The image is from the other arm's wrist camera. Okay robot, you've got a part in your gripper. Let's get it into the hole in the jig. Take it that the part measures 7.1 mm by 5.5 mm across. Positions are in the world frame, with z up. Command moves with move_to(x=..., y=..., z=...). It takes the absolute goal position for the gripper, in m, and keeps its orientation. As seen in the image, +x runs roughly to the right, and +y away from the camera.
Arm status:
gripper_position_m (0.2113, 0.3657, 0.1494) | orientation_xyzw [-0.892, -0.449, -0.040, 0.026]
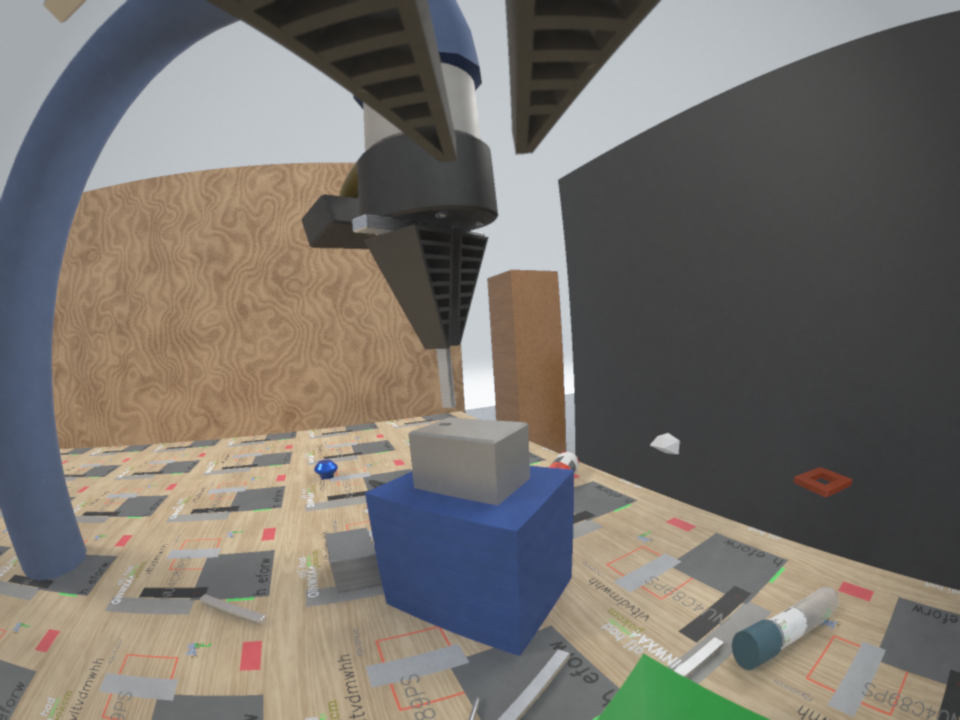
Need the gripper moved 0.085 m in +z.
move_to(x=0.2113, y=0.3657, z=0.2344)
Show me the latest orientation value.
[-0.892, -0.449, -0.040, 0.026]
